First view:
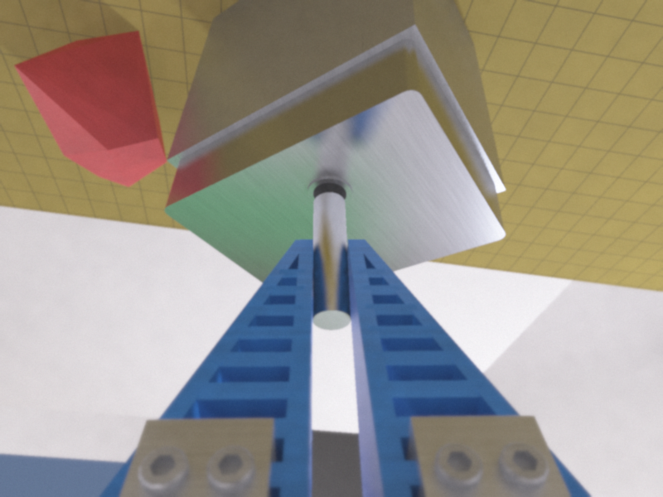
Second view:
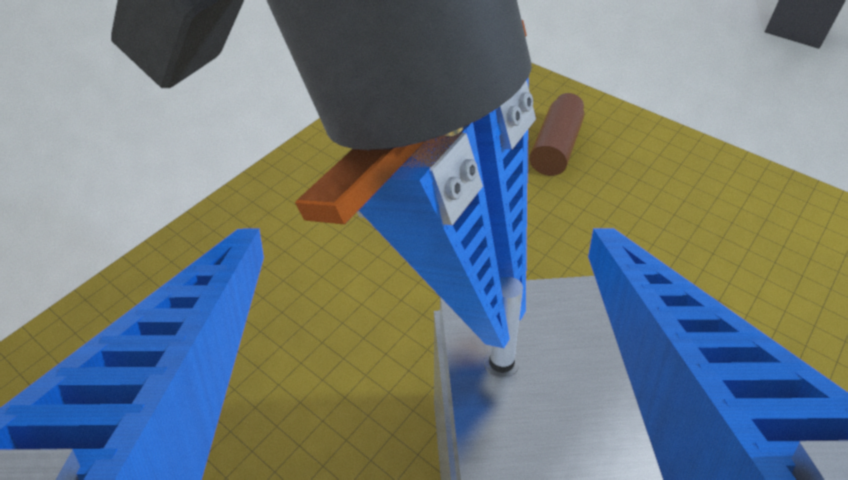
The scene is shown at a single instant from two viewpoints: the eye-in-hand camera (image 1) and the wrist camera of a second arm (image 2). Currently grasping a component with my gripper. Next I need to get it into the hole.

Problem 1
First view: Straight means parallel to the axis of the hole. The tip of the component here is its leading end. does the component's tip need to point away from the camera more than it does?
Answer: no
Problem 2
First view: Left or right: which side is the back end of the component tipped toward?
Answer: Right
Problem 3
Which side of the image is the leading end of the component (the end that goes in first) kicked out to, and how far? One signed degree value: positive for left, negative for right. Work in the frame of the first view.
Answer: 3°
